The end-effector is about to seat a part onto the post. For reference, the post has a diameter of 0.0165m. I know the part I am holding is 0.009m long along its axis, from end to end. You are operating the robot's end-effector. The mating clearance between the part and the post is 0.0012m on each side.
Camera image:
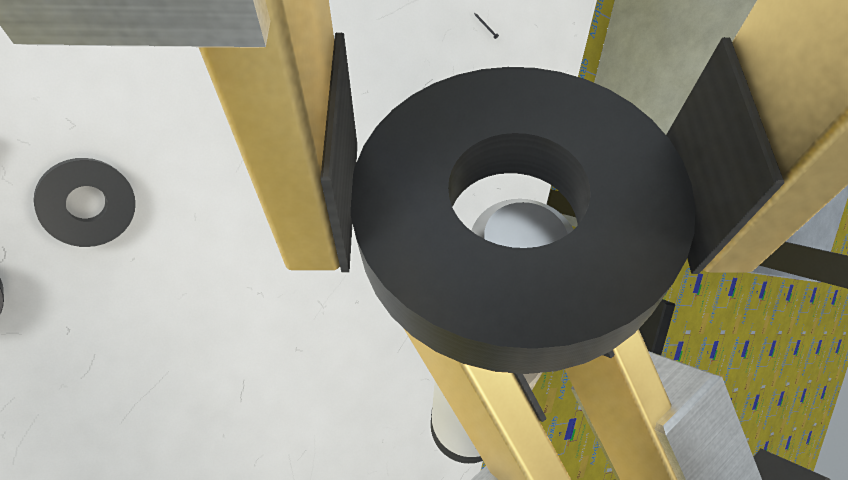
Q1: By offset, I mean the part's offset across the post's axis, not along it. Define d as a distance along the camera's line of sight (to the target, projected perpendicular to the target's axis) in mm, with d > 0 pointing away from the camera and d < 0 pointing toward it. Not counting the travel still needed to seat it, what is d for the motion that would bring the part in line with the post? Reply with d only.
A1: -1
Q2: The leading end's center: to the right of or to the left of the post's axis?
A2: left
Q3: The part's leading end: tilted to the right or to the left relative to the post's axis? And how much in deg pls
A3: 3 degrees right
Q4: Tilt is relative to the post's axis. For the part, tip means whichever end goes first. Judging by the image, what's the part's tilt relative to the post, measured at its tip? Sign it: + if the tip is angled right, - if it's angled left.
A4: 3°
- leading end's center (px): (512, 224)
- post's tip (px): (526, 237)
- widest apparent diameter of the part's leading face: 313 px
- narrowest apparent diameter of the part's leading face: 262 px
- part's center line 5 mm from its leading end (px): (515, 205)
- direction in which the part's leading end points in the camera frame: [0.05, 0.51, 0.86]
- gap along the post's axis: 1 mm
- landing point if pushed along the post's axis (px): (511, 229)
